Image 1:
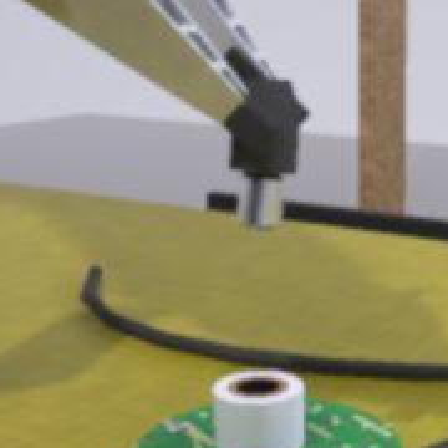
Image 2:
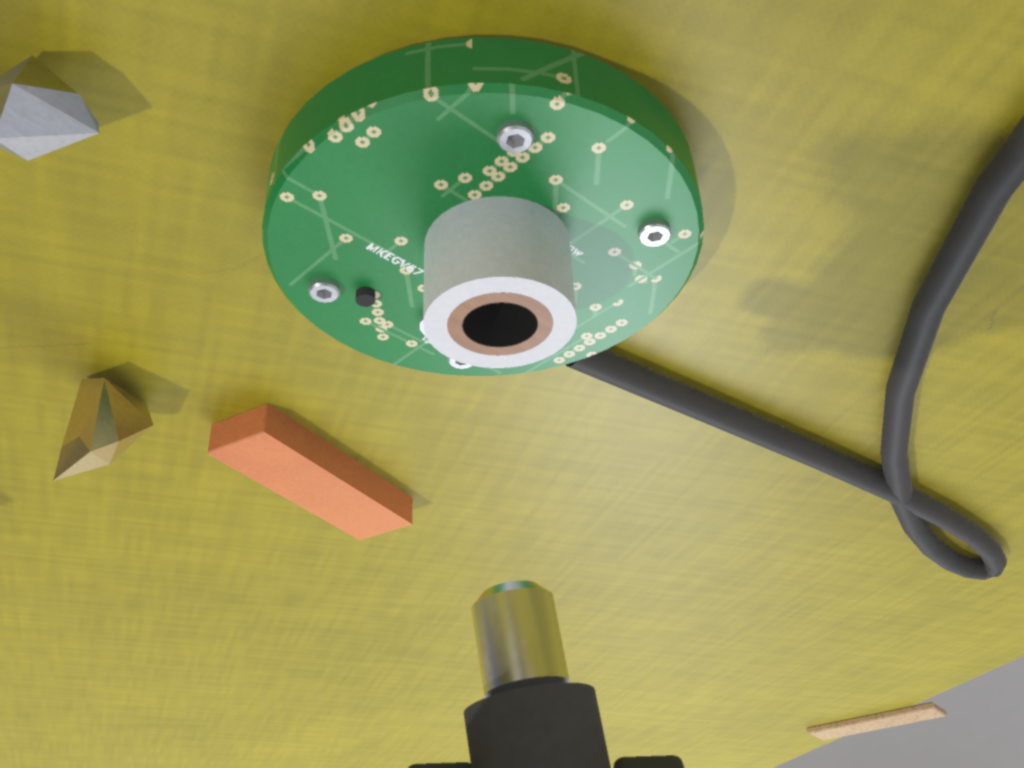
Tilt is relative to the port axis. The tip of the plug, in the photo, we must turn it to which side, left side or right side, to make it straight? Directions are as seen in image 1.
right
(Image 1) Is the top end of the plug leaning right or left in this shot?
Right.
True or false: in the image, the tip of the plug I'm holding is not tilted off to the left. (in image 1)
False
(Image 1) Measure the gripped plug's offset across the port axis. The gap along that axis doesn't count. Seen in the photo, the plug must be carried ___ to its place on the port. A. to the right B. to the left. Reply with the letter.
B
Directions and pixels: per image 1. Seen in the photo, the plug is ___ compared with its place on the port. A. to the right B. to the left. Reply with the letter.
A
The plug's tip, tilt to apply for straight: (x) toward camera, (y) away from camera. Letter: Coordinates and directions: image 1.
y
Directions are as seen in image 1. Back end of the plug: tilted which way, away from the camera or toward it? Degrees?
Away from the camera, 6.2°
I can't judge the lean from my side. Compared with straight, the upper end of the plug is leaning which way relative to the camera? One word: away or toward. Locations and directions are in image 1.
away
